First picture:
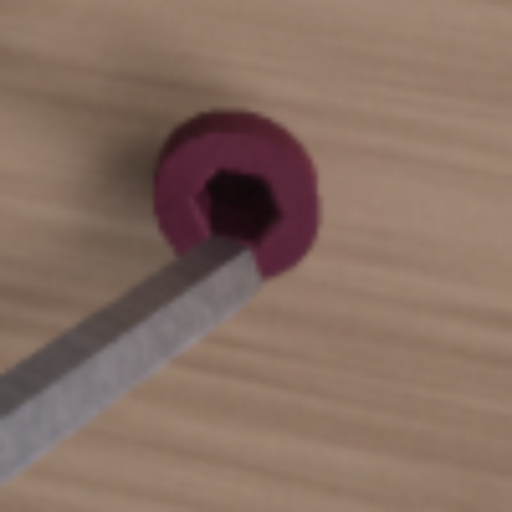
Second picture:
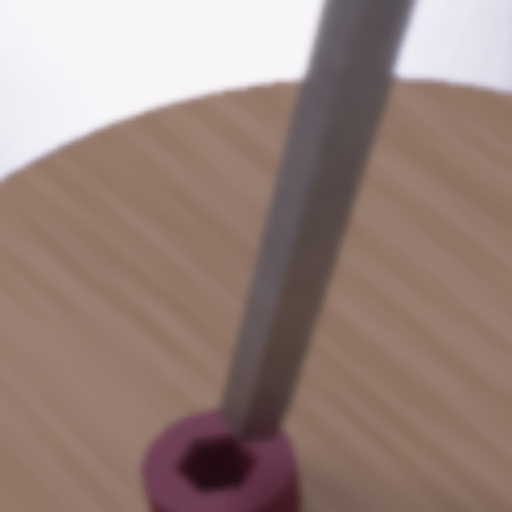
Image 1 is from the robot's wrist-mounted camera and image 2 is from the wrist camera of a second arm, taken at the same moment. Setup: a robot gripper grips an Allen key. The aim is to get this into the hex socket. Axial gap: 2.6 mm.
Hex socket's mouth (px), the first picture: [235, 207]
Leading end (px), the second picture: [253, 414]
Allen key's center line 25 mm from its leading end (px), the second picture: [301, 244]
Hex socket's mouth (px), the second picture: [218, 462]
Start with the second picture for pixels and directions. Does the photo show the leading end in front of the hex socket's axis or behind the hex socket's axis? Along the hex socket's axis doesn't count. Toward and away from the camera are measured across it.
Behind
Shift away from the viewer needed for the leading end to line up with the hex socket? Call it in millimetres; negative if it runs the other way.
-1.6
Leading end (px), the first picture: [229, 269]
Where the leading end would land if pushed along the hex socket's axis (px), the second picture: [258, 439]
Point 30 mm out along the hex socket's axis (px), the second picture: [152, 129]
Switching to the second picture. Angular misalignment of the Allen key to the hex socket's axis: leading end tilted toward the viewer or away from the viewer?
Away
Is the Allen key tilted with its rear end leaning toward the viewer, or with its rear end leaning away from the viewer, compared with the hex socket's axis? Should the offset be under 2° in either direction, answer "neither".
Toward
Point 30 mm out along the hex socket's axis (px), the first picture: [237, 426]
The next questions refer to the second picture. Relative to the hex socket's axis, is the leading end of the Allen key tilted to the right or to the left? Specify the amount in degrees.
Left, 10.6°
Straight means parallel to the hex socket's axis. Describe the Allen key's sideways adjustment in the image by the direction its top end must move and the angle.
Left, 10.6°
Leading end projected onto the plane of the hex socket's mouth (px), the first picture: [229, 253]
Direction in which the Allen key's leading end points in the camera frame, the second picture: [-0.22, 0.37, 0.90]
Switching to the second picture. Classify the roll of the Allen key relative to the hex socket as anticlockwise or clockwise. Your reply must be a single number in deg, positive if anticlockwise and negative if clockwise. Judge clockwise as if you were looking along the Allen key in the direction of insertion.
0.0
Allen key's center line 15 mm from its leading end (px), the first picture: [128, 340]
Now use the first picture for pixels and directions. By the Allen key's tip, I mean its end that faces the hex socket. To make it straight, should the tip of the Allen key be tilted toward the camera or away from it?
The tip should be tilted 3.7° toward the camera.
